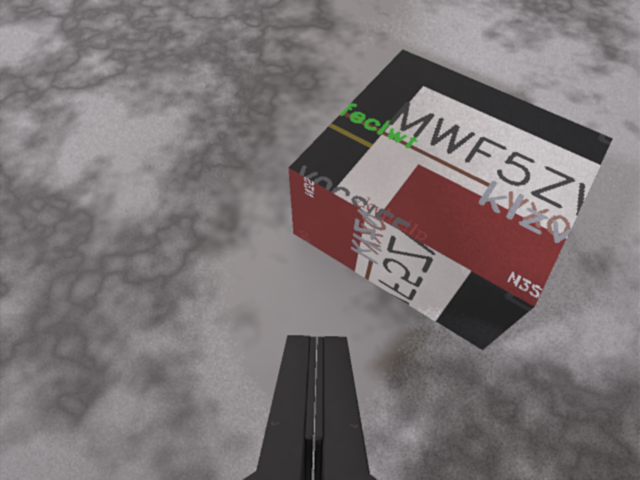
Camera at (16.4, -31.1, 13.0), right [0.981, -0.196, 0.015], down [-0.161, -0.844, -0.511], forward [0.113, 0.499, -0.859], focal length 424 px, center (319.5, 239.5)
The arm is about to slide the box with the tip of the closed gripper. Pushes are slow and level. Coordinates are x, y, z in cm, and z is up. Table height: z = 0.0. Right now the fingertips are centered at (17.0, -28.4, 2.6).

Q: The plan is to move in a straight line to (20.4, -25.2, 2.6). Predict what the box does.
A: It slides along with almost no turn.

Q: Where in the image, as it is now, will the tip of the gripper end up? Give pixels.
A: (411, 226)
